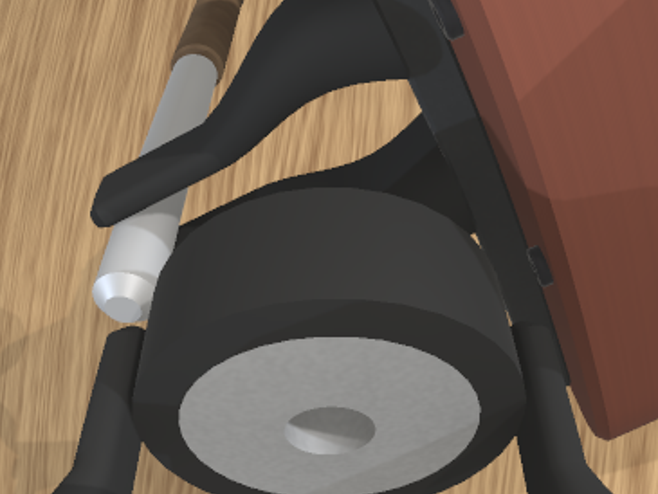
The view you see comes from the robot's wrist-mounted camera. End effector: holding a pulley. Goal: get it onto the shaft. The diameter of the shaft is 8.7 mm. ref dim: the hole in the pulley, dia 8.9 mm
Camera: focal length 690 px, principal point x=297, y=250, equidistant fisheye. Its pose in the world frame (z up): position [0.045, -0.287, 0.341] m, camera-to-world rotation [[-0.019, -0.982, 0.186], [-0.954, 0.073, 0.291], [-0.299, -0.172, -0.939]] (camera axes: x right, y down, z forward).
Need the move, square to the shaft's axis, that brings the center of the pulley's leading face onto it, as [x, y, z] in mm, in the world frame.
[-1.2, 24.3, 4.5]
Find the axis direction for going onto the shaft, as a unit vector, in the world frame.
[0.79, 0.15, -0.60]
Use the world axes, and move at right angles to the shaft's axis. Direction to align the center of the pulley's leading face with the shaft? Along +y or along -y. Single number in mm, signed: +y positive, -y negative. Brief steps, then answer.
Move right ≈ -23.5 mm, along [-0.15, -0.90, -0.41]
Move to the far side ≈ 7.6 mm, along [-0.60, 0.41, -0.69]
y: -23.5 × -0.9 + 7.6 × 0.41 = 24.3 mm
Final answer: +24.3
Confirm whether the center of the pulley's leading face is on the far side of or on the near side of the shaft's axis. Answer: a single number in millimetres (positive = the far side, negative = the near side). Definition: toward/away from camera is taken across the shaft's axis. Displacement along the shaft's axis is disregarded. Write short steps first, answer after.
Leading end at x=327, y=320, shaft at x=122, y=309
Gap along the axis ≈ 4.0 mm
Pushed straight on, it lands at x=326, y=294
Its miss has a component of 45.1 px to the near side
Scale that way ≈ 5.94 px/mm
Offset = 45.1 / 5.94 = 7.6 mm
Final answer: -7.6
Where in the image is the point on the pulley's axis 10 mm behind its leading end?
x=329, y=394
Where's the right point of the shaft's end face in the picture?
x=141, y=312
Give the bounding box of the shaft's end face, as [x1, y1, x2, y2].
[104, 296, 141, 322]
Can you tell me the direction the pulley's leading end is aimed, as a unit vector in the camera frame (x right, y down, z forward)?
[0.01, -0.68, 0.73]
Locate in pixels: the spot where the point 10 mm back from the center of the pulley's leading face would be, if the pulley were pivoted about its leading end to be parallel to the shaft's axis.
x=327, y=392
